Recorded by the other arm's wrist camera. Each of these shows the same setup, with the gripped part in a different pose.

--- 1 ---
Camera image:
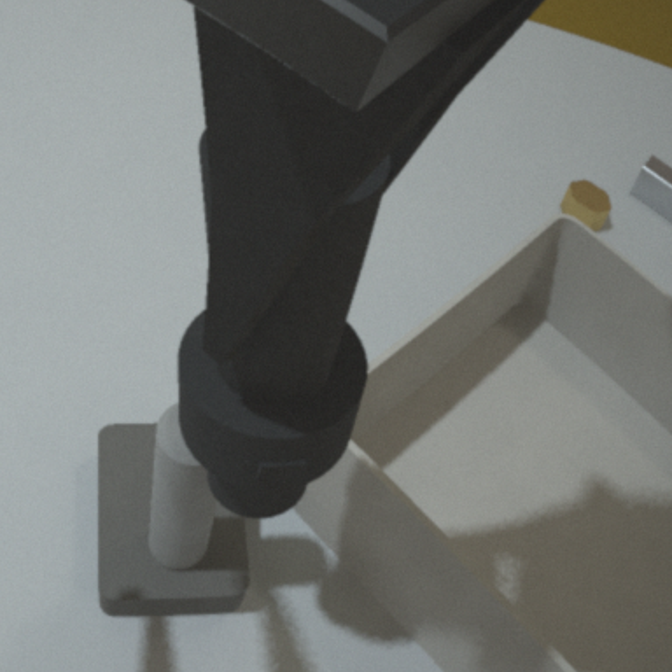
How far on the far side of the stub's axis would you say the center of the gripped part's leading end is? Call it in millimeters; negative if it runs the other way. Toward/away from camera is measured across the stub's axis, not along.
-9.2

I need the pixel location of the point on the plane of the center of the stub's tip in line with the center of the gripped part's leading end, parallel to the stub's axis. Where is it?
[256, 476]

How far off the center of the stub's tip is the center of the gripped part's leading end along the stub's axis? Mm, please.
1.1 mm

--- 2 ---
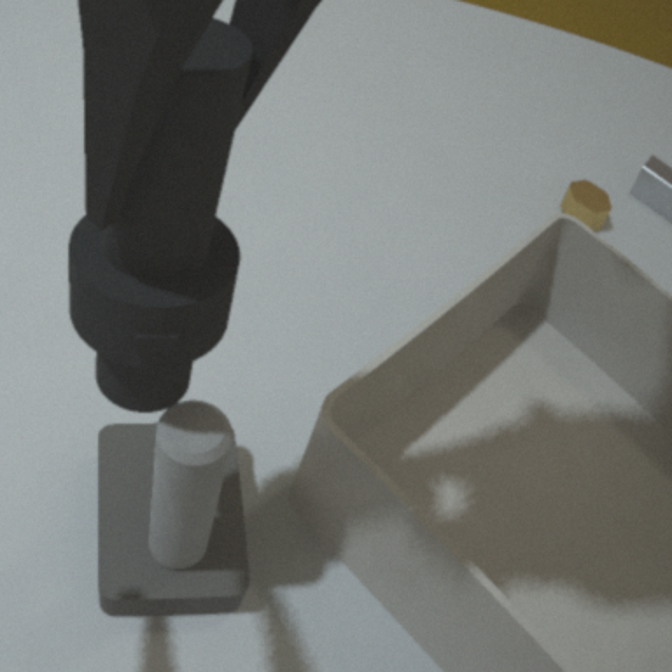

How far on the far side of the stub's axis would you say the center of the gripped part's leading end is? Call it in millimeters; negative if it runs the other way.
12.1

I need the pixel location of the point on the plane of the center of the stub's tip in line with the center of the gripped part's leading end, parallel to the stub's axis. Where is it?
[142, 379]

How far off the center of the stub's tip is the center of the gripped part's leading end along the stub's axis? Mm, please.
1.3 mm
